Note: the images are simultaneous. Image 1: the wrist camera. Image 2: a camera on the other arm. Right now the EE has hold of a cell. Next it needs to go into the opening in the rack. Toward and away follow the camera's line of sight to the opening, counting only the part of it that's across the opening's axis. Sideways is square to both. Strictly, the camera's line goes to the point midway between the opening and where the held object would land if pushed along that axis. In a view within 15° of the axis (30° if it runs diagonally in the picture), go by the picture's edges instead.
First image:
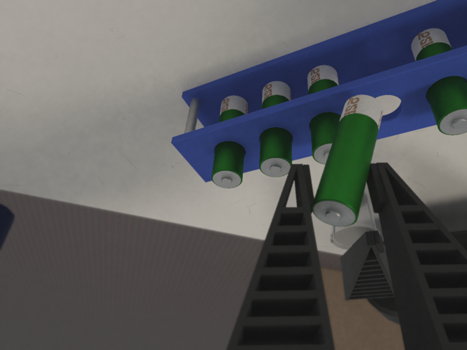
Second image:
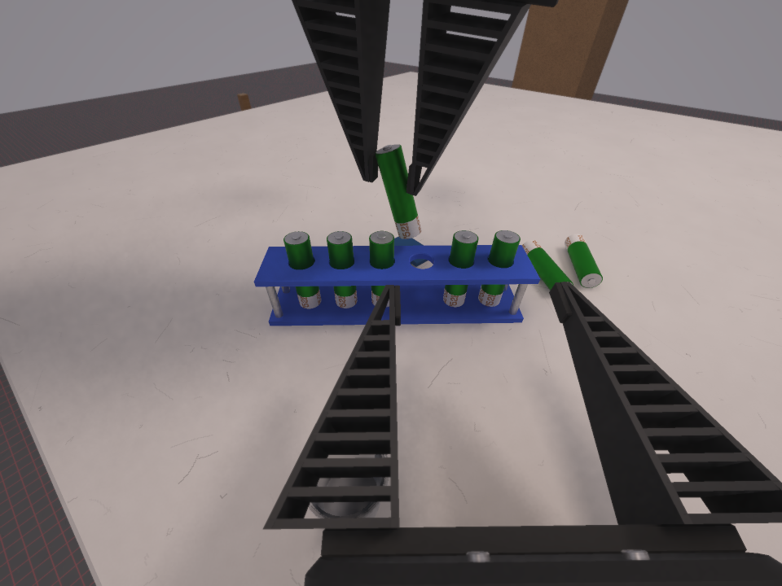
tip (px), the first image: x=363, y=109
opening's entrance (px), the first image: x=383, y=109
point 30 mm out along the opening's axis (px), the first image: x=396, y=165
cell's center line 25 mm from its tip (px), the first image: x=350, y=156
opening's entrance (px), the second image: x=421, y=260
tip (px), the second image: x=410, y=233
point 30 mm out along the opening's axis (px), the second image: x=425, y=216
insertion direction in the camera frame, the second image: [-0.01, 0.73, 0.68]
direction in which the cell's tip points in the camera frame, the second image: [0.27, 0.77, 0.57]
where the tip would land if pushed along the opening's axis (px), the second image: x=409, y=247
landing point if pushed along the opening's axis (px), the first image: x=360, y=91
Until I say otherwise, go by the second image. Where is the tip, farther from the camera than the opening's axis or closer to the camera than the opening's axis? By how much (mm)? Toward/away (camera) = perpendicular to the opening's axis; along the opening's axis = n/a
12.5 mm farther
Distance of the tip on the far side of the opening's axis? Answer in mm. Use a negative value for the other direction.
12.5
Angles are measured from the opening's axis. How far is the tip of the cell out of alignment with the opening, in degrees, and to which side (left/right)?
16 degrees, right
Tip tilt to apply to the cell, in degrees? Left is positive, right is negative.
+16°
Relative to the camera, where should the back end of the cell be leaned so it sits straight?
Toward the camera
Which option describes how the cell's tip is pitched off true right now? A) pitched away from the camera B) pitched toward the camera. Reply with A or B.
B
